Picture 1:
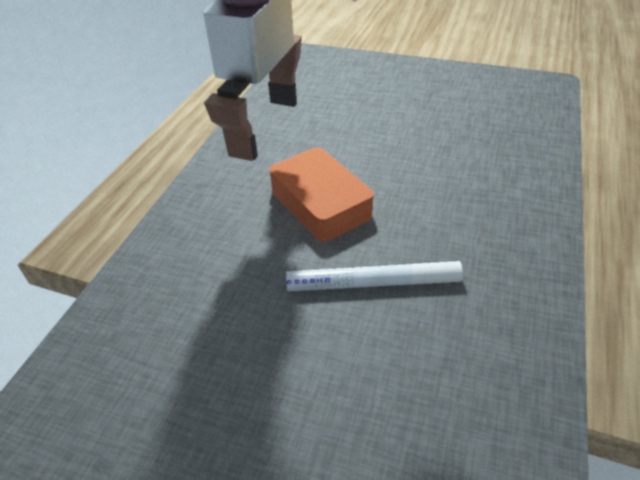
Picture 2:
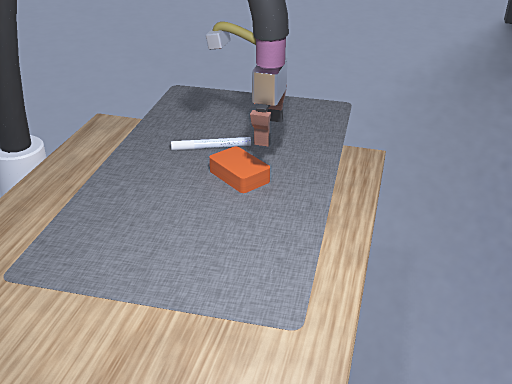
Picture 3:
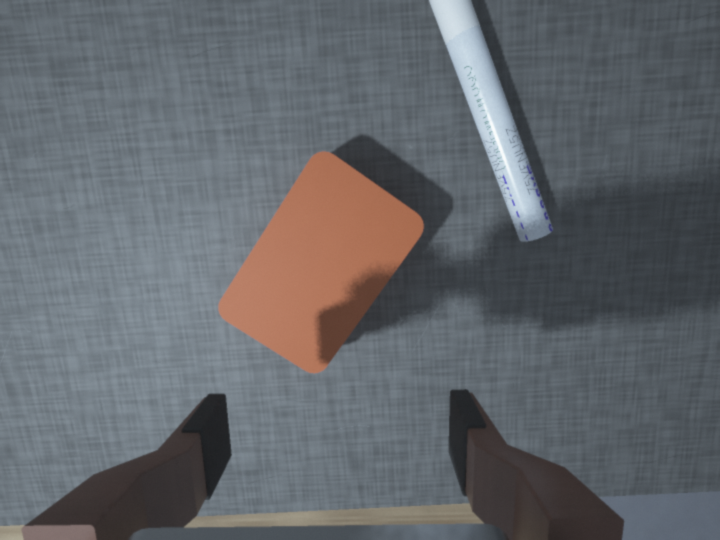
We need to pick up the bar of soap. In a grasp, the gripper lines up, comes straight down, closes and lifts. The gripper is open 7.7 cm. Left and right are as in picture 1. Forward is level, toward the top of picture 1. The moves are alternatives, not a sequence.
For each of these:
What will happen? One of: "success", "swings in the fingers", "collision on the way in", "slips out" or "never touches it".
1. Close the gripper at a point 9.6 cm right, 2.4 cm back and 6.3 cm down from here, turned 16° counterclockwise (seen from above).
slips out
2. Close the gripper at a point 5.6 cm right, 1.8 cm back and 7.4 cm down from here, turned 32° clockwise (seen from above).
success
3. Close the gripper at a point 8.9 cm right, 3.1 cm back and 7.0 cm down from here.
slips out
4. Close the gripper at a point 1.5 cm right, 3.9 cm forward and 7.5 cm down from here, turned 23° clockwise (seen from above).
slips out
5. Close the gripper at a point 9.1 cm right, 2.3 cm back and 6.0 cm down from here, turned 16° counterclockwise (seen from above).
slips out
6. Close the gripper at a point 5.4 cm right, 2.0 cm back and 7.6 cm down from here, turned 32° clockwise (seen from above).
success
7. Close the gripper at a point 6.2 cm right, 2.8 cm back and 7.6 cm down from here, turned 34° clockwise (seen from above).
success
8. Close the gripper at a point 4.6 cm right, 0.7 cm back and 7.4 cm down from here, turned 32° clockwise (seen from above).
success
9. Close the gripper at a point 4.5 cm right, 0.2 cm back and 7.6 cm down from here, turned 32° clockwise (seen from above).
success
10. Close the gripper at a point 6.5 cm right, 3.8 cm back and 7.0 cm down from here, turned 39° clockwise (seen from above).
success
